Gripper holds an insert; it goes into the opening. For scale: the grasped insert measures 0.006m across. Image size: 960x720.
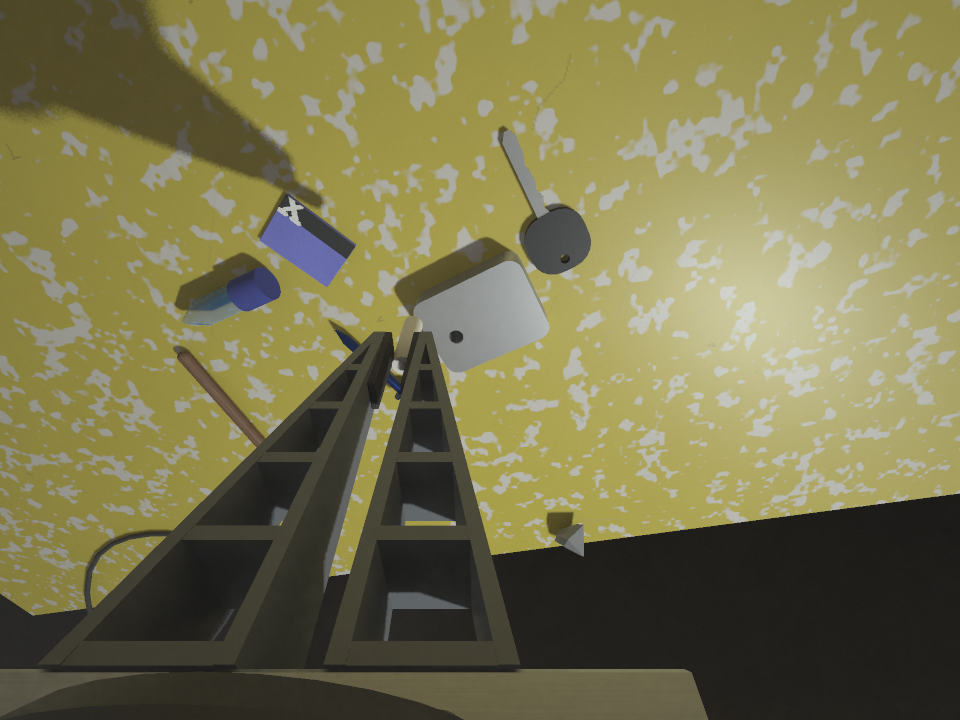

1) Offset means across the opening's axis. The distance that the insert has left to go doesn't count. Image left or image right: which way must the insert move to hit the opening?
Image right

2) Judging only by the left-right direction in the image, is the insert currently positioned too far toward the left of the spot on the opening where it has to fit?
Yes

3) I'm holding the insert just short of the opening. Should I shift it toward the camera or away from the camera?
I should shift it away from the camera.

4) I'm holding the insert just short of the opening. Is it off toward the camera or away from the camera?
It's off toward the camera.

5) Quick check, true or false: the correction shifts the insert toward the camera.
False
